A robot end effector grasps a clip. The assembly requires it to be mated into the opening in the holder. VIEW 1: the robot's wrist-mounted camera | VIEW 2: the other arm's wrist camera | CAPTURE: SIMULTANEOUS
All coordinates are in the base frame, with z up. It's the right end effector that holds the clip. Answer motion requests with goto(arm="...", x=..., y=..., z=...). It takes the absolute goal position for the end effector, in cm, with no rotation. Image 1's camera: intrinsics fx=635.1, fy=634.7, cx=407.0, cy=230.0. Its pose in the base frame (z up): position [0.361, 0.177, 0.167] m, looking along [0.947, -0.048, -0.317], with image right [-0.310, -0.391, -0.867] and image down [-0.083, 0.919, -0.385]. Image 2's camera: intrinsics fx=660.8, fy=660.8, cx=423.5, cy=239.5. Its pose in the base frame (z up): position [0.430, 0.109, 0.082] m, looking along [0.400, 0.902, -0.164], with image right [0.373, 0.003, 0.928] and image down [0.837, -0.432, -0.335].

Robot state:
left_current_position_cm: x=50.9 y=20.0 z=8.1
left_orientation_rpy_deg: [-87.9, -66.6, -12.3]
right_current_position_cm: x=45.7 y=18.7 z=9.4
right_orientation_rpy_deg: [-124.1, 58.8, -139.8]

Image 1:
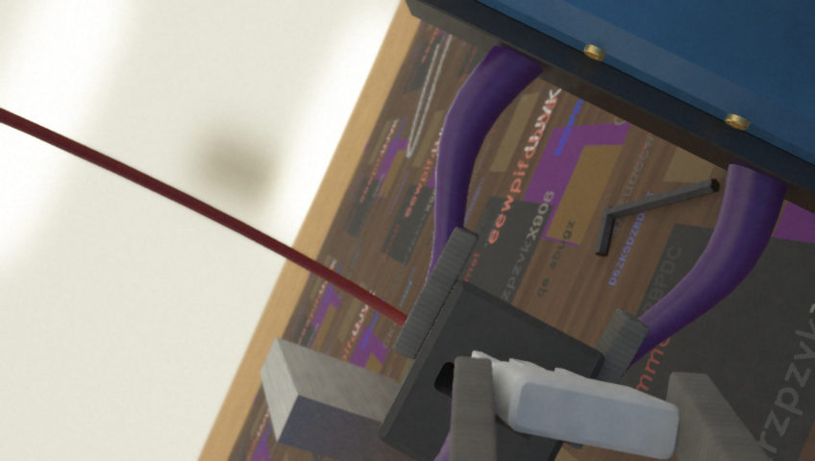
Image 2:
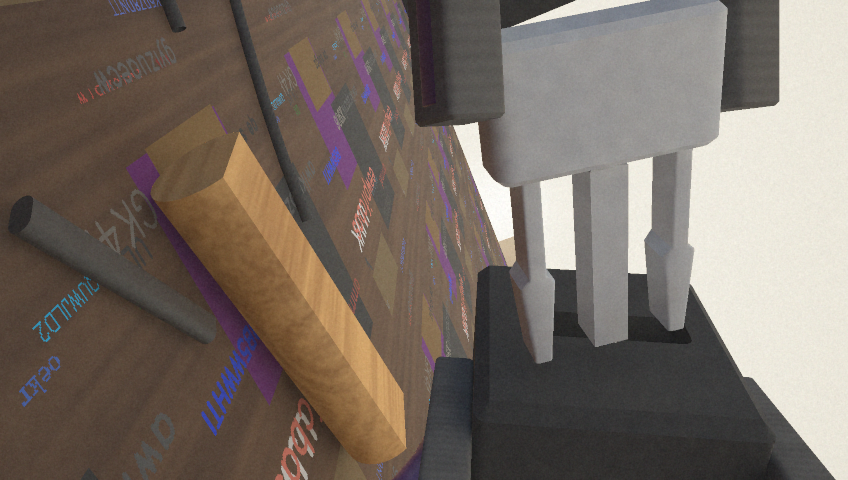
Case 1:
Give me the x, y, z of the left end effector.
x=50.9 y=20.0 z=8.1
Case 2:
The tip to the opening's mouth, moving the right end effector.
goto(arm="right", x=46.2, y=19.6, z=9.5)
